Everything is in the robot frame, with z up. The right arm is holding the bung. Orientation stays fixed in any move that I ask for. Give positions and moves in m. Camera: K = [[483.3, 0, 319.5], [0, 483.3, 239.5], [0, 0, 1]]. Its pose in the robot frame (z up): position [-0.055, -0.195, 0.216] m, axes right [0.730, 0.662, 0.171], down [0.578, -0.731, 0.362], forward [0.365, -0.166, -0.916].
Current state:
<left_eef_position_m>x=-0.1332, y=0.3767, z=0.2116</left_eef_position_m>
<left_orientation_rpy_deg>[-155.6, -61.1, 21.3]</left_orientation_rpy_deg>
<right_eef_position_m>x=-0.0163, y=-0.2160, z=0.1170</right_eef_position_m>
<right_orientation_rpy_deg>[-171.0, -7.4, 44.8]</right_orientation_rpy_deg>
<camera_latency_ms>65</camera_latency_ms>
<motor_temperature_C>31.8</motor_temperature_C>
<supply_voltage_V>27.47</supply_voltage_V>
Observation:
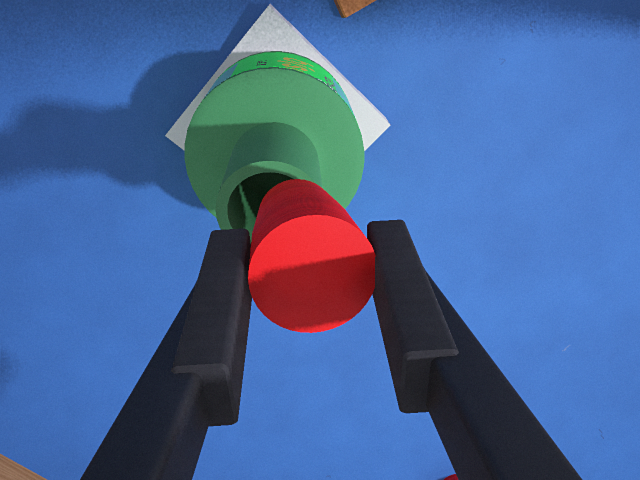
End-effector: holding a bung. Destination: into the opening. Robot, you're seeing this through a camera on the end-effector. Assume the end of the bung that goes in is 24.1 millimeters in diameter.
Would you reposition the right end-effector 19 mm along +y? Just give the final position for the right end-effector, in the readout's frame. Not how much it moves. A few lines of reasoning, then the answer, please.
Now at x=-0.0163, y=-0.2160, z=0.1170
Move by x=0.0000, y=0.0190, z=0.0000
x: -0.0163 + 0.0000 = -0.0163
y: -0.2160 + 0.0190 = -0.1970
z: 0.1170 + 0.0000 = 0.1170
=> x=-0.0163, y=-0.1970, z=0.1170
